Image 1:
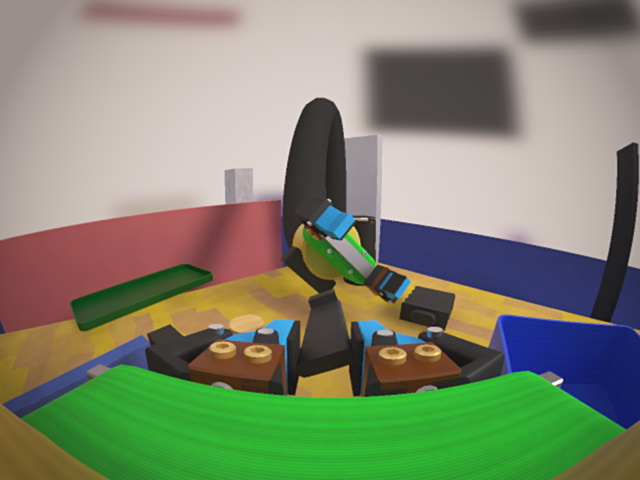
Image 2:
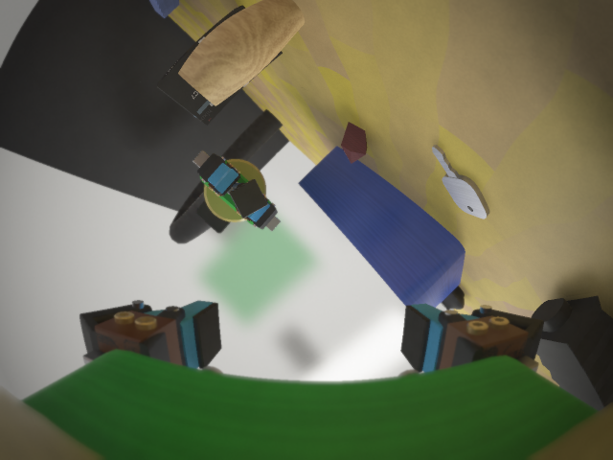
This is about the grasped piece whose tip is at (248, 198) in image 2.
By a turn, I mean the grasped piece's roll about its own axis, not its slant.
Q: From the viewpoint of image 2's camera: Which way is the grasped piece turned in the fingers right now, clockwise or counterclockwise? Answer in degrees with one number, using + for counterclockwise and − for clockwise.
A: -20
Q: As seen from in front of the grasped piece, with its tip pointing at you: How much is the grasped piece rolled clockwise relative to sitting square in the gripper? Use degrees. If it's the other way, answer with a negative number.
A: 20
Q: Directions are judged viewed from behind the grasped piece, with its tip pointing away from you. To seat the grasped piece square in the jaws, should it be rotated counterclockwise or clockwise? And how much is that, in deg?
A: 20 deg clockwise
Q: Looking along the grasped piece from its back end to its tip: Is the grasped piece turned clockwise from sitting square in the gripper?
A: No
